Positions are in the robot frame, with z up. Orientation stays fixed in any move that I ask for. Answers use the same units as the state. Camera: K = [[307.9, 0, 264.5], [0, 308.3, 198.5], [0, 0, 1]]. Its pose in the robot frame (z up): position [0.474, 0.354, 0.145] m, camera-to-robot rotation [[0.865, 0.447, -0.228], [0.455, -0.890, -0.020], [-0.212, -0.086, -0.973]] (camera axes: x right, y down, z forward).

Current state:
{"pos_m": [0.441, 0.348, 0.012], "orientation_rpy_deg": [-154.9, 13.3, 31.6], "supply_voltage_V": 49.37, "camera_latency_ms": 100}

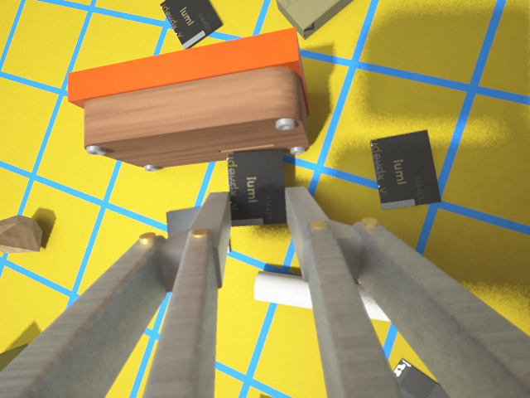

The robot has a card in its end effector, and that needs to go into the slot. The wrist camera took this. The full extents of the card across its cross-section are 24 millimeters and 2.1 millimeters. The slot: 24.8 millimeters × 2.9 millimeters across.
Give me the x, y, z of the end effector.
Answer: [0.441, 0.348, 0.012]
